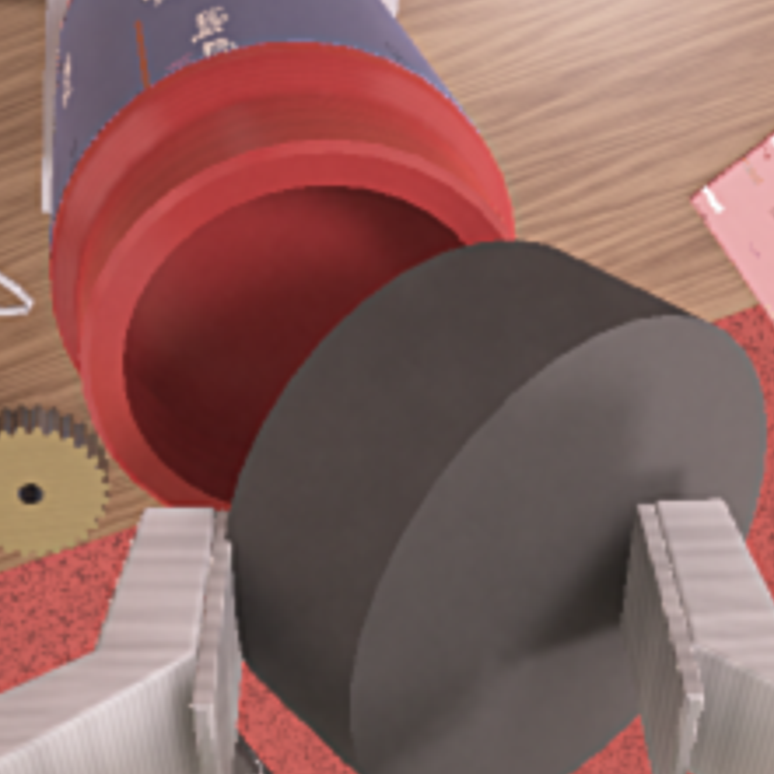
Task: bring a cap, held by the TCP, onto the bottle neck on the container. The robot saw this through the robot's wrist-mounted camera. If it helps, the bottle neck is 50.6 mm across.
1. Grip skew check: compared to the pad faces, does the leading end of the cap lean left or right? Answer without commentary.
left
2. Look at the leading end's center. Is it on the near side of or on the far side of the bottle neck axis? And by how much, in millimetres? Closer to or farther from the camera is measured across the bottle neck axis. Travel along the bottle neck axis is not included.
far side, 10.8 mm
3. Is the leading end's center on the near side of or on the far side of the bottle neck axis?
far side
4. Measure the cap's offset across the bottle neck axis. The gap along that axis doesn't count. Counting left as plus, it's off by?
-8.3 mm
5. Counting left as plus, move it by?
8.3 mm
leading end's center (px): (445, 489)
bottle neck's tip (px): (314, 361)
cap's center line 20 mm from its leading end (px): (580, 584)
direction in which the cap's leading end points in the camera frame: [-0.61, -0.38, 0.69]
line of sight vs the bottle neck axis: 33°
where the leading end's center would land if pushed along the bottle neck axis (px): (413, 411)
